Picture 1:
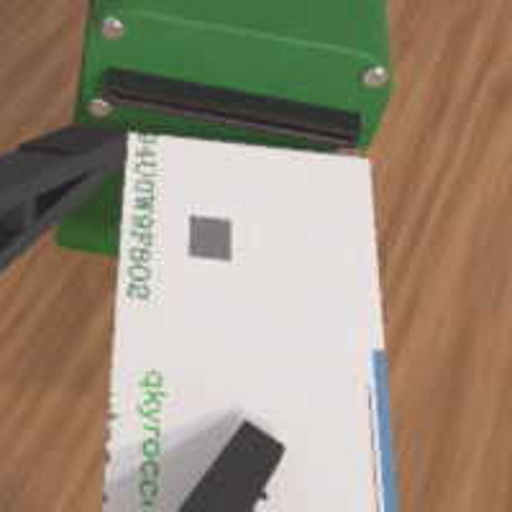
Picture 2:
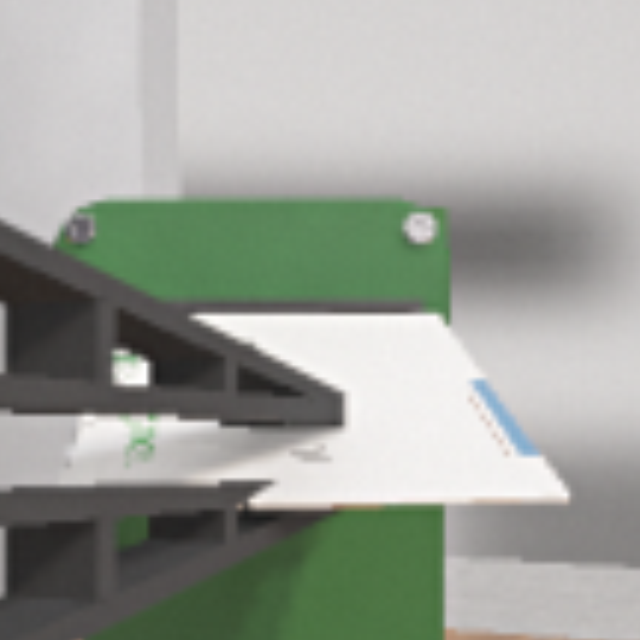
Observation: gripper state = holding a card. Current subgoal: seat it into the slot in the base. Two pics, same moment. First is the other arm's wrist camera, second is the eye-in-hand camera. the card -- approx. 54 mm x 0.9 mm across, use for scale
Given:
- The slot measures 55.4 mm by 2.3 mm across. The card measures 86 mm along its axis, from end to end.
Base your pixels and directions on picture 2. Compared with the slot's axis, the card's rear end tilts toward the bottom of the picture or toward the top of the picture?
down
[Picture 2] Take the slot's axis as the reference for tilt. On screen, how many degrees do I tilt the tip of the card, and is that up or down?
15°, down
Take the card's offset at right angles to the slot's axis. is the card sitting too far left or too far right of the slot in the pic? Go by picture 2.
too far right
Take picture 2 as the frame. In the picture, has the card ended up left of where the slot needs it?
No
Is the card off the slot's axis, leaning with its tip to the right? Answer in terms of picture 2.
no
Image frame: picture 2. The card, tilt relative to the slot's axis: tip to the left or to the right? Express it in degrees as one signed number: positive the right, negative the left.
-5
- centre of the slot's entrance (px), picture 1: (230, 117)
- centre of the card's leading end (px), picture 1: (248, 146)
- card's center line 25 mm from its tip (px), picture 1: (249, 255)
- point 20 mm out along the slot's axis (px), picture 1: (225, 186)
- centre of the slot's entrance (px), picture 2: (250, 317)
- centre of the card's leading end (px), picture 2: (274, 316)
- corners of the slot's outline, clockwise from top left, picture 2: (89, 311), (410, 311), (410, 324), (89, 324)
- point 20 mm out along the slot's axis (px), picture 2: (242, 314)
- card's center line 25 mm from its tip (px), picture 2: (282, 354)
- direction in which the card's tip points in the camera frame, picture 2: [-0.08, -0.32, 0.94]
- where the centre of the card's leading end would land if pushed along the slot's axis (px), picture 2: (276, 317)
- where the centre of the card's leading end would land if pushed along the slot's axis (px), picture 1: (249, 121)
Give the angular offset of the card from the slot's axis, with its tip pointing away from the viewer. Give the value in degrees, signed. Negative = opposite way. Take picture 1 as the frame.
-15
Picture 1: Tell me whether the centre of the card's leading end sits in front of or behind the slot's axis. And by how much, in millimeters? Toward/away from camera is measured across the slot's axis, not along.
1 mm behind
